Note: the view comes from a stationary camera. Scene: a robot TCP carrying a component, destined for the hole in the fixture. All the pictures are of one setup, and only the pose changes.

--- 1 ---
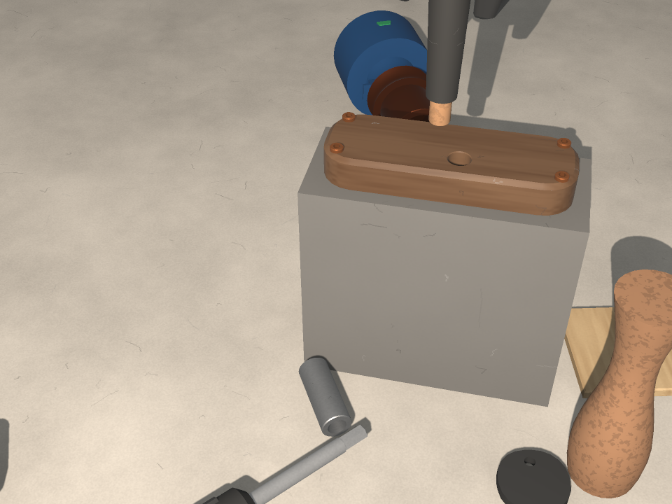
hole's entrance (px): (459, 158)
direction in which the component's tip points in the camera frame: [0.00, 0.75, 0.66]
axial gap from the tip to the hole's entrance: 16.8 mm

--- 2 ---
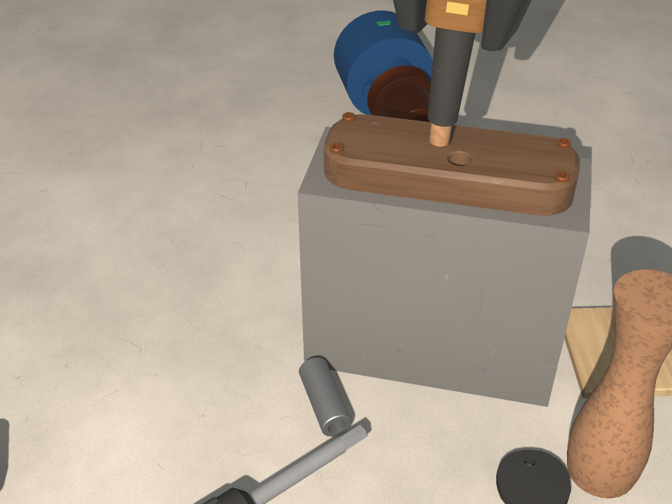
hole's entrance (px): (459, 158)
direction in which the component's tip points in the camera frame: [-0.04, 0.73, 0.69]
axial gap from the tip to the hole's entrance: 4.5 mm

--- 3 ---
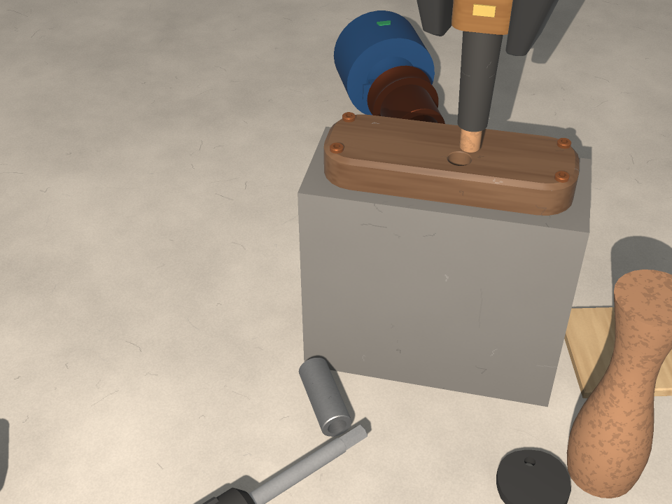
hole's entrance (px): (459, 158)
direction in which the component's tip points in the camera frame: [0.00, 0.75, 0.66]
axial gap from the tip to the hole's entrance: 3.5 mm

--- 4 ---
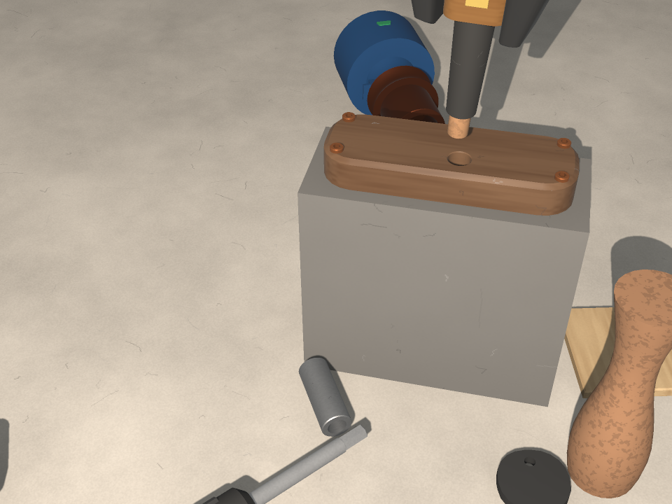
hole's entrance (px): (459, 158)
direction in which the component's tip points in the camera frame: [-0.03, 0.69, 0.72]
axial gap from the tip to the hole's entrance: 9.7 mm

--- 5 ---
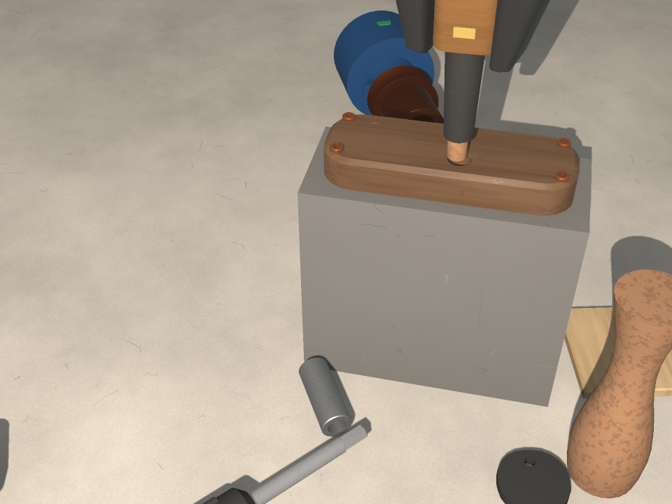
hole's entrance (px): (459, 158)
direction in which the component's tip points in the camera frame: [0.04, 0.68, 0.73]
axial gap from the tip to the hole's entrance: 0.7 mm

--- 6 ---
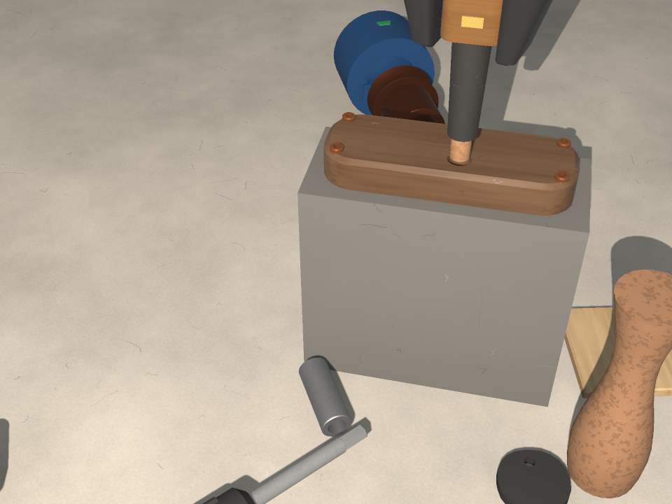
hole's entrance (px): (459, 158)
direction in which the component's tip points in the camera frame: [0.00, 0.75, 0.66]
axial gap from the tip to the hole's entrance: 0.8 mm

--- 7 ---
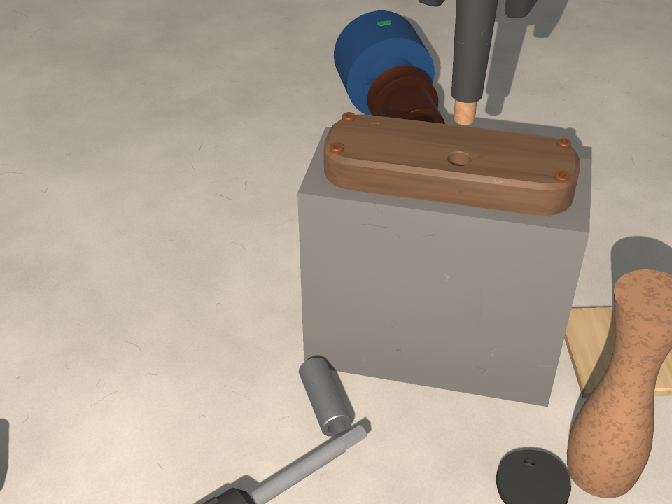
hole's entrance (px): (459, 158)
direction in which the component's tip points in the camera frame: [0.00, 0.75, 0.66]
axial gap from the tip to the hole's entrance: 15.2 mm

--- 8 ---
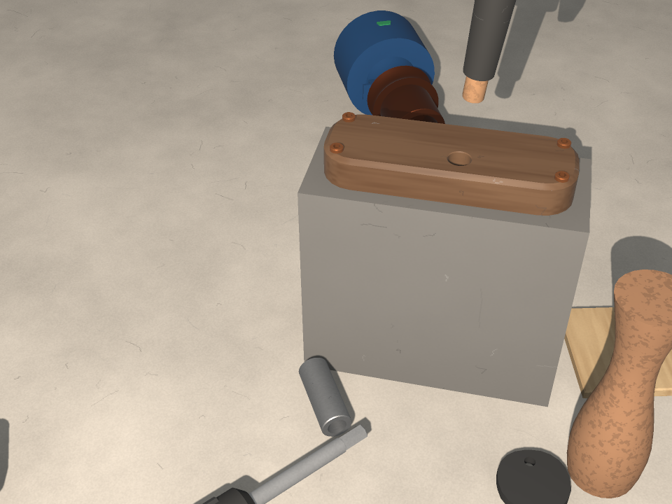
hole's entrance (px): (459, 158)
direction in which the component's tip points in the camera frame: [-0.09, 0.71, 0.69]
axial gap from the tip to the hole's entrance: 25.1 mm
